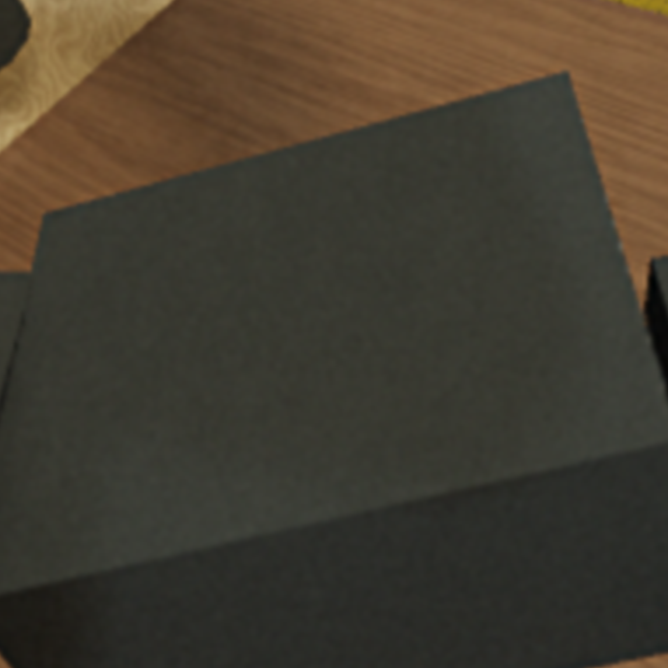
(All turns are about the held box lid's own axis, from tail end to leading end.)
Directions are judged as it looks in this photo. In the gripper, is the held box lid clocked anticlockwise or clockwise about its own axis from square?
anticlockwise
